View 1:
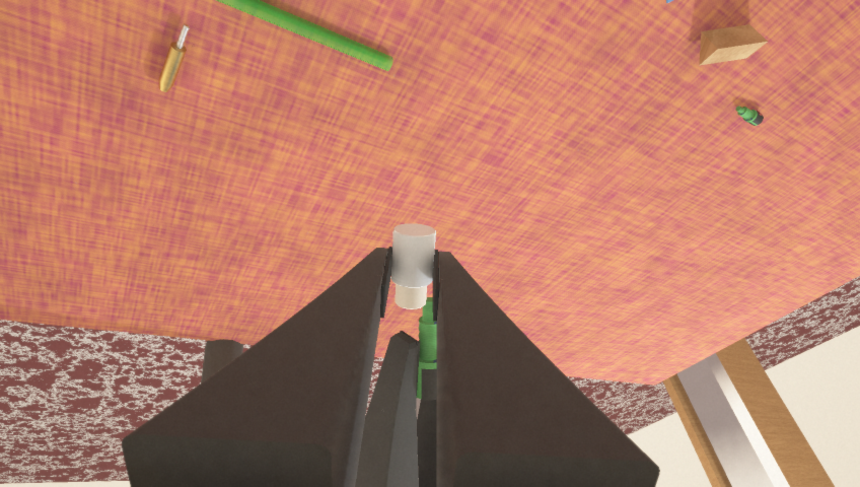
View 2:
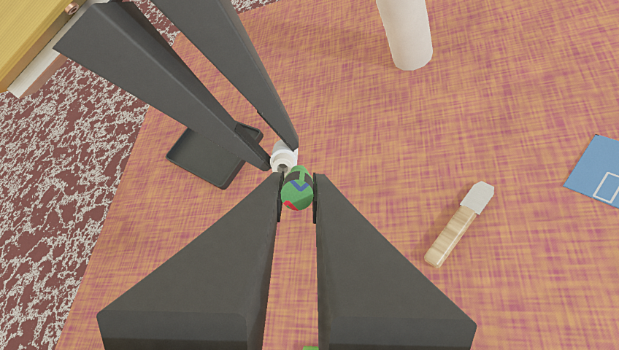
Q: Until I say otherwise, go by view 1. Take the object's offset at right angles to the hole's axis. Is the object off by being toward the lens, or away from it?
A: Away from the lens, 5.3 mm.
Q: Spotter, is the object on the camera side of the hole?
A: No
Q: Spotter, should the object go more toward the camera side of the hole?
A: Yes
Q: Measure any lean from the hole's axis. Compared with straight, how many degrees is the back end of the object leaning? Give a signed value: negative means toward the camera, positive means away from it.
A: -6°
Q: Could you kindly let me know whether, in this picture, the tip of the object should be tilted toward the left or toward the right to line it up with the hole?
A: The tip should be tilted toward the right.
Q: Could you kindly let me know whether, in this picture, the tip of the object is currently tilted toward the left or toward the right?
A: The tip is tilted toward the left.
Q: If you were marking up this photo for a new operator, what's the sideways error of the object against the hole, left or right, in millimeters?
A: Right, 6.1 mm
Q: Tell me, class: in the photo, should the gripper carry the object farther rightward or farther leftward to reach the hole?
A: It should carry it farther leftward.
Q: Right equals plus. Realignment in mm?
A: -6.1 mm
